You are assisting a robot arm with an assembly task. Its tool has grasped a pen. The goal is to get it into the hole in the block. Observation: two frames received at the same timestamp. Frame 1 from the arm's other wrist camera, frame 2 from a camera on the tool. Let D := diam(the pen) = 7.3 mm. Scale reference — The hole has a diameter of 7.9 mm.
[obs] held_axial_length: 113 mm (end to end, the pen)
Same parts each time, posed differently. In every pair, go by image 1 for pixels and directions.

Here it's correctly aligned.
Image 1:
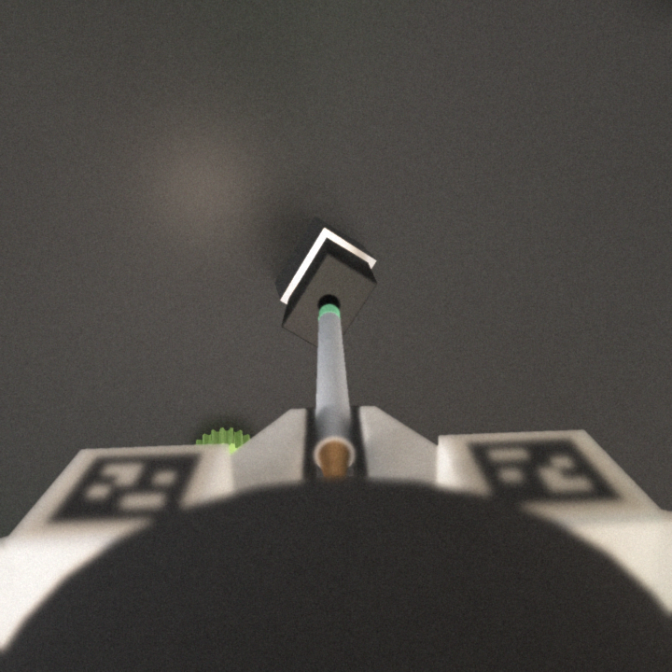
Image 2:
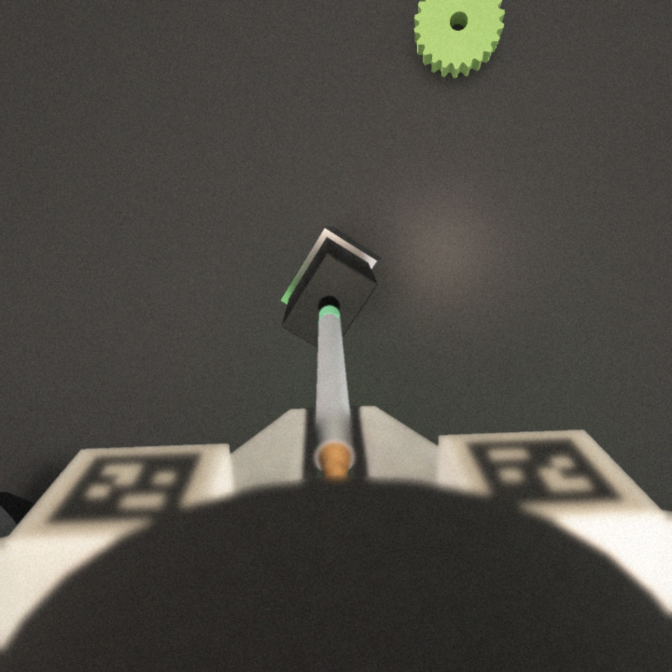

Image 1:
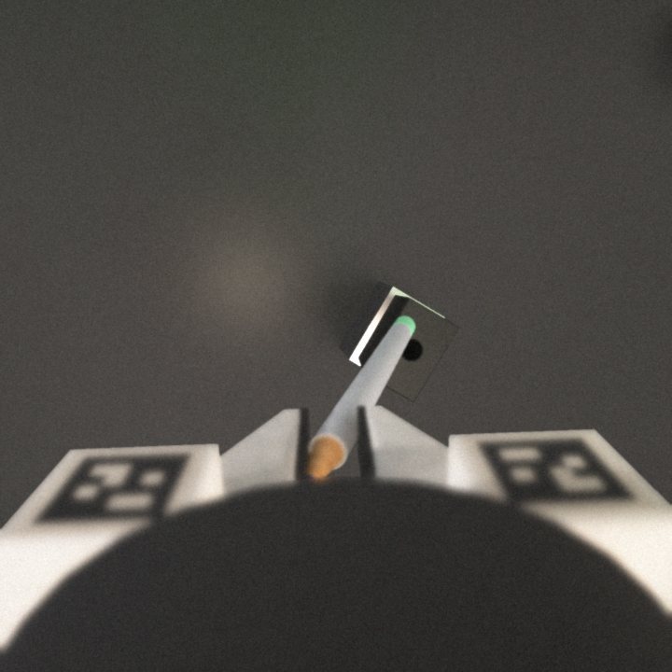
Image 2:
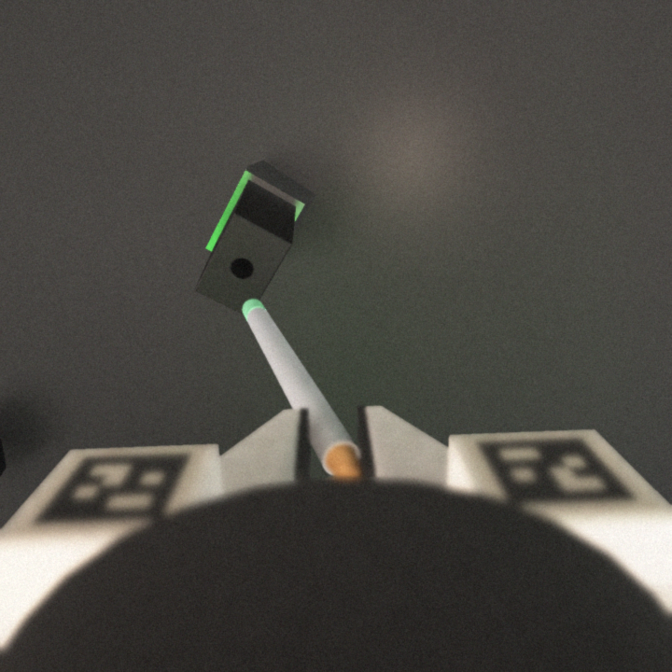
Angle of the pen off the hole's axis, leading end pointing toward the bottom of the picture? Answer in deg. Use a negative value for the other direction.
-9
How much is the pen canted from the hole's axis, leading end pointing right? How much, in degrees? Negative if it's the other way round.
+16
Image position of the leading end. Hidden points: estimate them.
[405, 325]
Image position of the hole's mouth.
[411, 350]

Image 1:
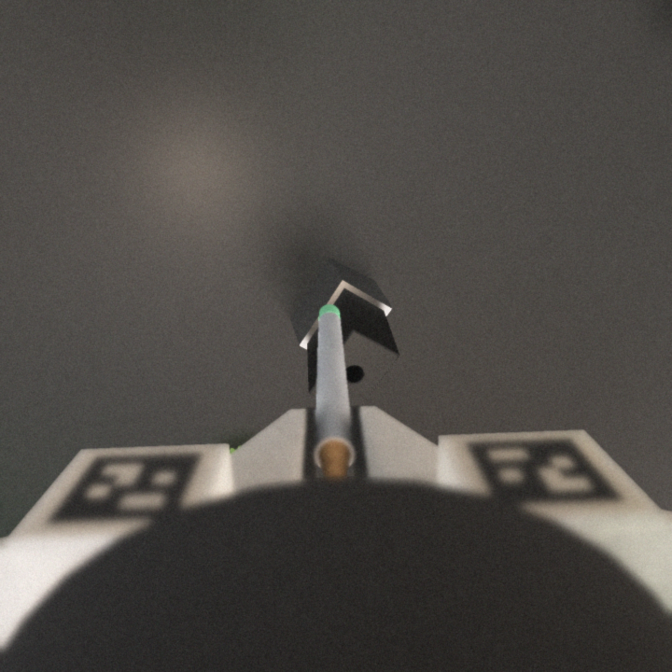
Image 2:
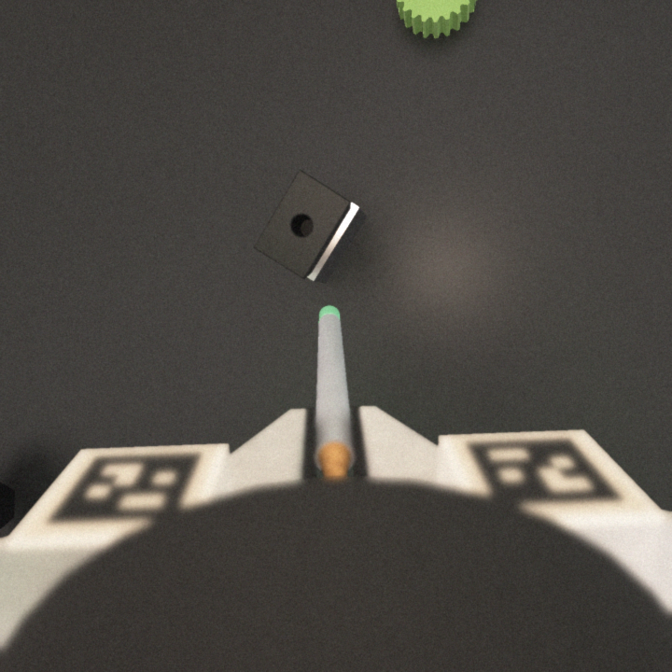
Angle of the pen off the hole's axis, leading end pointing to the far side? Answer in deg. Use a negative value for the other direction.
+8
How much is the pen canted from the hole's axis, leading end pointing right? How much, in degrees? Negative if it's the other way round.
+1
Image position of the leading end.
[329, 313]
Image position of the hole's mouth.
[353, 374]

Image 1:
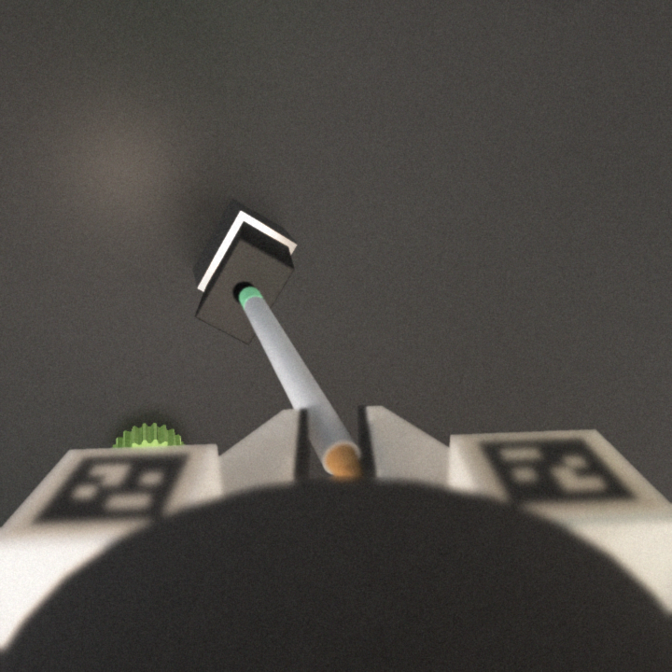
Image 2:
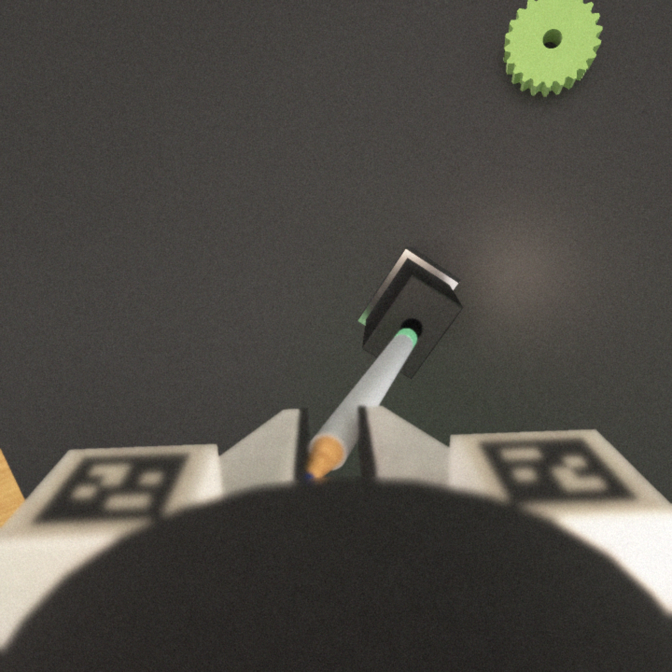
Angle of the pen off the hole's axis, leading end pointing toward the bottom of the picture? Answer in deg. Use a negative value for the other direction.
-3
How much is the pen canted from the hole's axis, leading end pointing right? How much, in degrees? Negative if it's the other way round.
-11
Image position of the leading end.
[249, 296]
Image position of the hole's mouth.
[244, 293]
